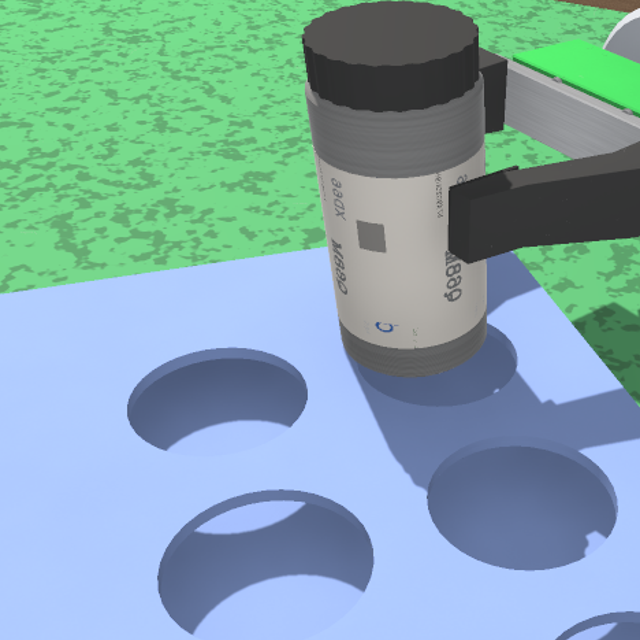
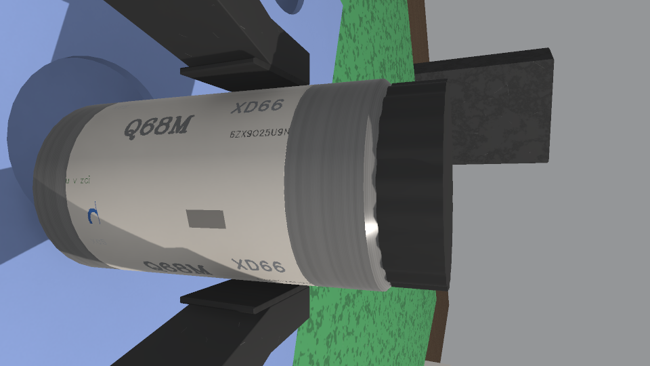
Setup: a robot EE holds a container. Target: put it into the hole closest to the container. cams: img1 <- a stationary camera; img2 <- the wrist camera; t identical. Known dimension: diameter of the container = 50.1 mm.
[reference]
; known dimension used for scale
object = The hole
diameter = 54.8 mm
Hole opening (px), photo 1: (437, 356)
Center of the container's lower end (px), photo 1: (414, 334)
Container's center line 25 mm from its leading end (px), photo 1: (410, 273)
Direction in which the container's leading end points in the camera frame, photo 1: [0.00, 0.72, 0.69]
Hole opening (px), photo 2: (103, 146)
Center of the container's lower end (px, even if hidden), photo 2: (108, 185)
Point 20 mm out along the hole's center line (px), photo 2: (151, 143)
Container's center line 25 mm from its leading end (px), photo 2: (174, 185)
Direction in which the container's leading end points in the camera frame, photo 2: [-0.94, 0.00, 0.33]
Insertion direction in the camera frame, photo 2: [-0.92, 0.00, 0.40]
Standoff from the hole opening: 1.9 mm
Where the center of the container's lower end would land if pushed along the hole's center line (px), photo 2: (104, 185)
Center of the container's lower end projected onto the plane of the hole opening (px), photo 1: (414, 339)
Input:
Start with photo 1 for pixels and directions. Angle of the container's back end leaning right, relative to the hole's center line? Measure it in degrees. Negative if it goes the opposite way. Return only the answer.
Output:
-3
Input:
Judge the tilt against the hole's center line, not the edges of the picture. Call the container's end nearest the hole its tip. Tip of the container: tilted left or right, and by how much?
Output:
Right by 3°
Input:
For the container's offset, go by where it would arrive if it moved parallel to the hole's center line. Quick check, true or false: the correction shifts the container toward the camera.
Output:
True
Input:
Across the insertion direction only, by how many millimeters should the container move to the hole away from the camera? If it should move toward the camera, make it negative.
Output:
-9.8 mm
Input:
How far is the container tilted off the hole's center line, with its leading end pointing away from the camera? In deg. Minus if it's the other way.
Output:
3
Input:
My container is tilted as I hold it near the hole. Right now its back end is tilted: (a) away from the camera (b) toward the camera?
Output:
b
